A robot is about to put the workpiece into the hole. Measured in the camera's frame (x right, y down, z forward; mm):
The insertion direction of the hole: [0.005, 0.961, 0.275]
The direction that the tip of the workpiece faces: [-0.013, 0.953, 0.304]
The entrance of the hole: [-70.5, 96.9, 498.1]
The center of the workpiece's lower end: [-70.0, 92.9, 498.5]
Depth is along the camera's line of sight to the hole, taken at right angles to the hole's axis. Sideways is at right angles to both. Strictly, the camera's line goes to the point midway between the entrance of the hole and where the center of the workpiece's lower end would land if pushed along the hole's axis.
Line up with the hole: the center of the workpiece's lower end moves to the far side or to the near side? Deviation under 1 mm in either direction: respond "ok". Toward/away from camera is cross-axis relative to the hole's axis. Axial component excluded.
near side
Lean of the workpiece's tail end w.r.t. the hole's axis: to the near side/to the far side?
near side
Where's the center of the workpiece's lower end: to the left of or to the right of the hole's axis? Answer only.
right
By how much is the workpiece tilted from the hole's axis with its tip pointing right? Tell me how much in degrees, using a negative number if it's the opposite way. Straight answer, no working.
-1
